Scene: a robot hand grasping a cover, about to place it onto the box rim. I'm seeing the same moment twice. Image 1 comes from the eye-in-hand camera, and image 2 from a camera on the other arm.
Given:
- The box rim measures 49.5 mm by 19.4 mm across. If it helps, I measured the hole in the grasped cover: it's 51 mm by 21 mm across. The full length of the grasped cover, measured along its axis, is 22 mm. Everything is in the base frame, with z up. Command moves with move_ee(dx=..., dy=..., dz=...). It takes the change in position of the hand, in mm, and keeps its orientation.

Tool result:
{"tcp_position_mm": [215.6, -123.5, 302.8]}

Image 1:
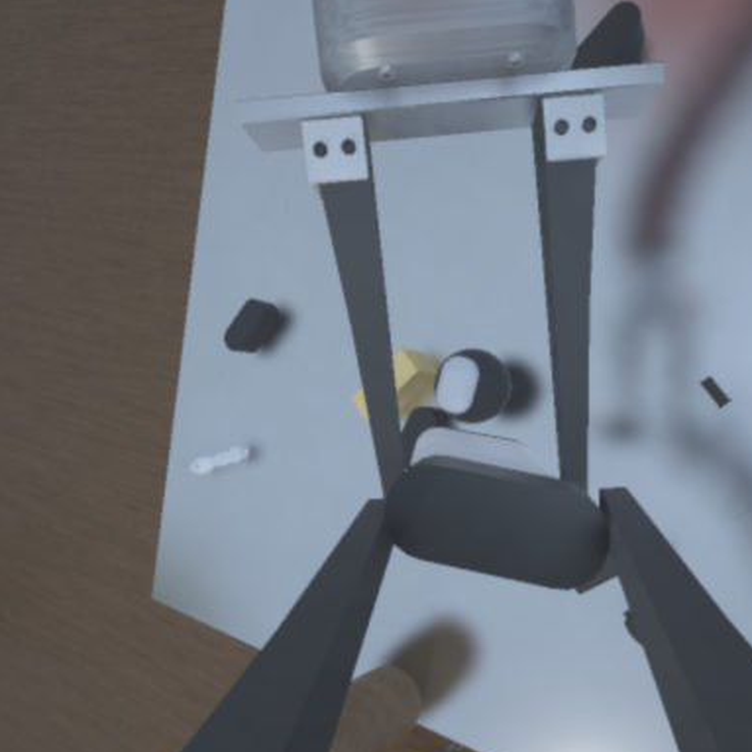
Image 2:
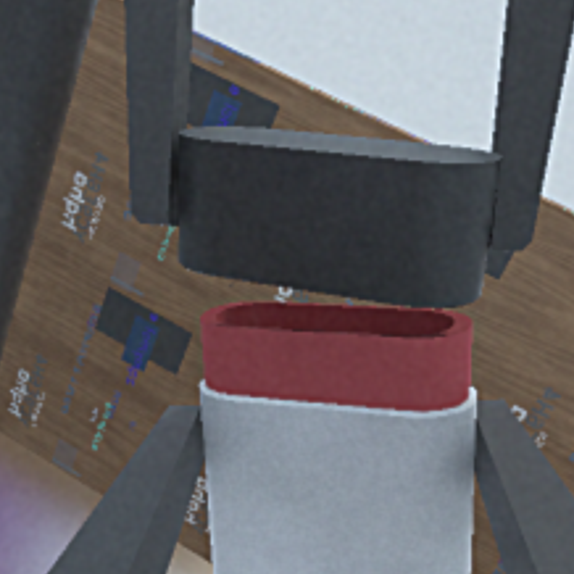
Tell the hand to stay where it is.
move_ee(dx=0.0, dy=0.0, dz=0.0)
